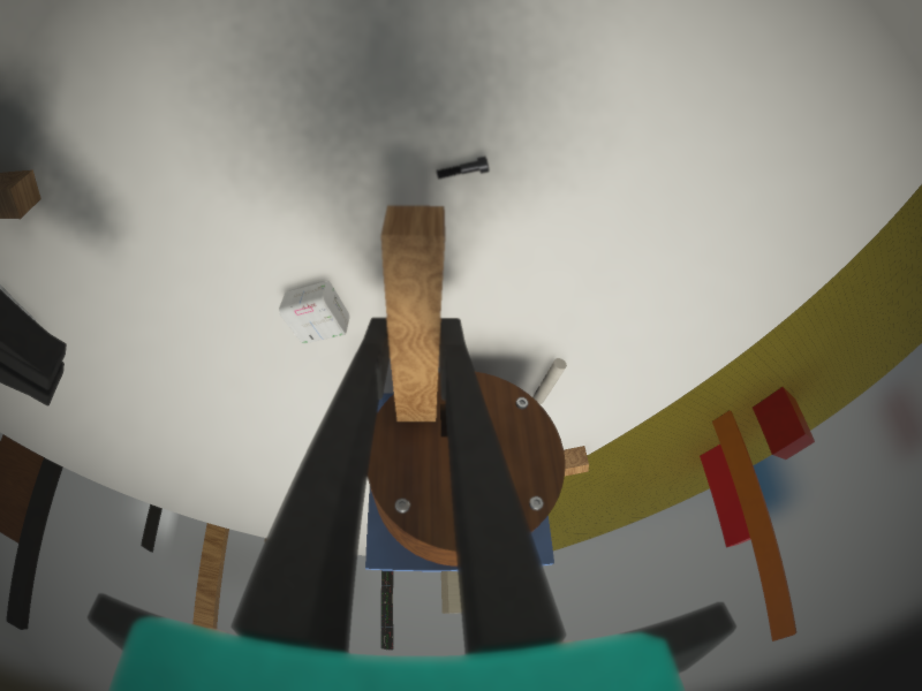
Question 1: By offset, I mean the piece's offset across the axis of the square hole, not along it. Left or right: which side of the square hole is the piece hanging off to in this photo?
left
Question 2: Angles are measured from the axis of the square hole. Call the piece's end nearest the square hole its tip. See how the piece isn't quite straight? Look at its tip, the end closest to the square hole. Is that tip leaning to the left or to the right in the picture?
Right
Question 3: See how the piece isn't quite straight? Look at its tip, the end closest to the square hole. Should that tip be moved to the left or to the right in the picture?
Left
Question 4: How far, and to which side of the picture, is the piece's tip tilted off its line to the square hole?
2° to the right
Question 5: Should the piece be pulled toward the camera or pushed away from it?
pulled
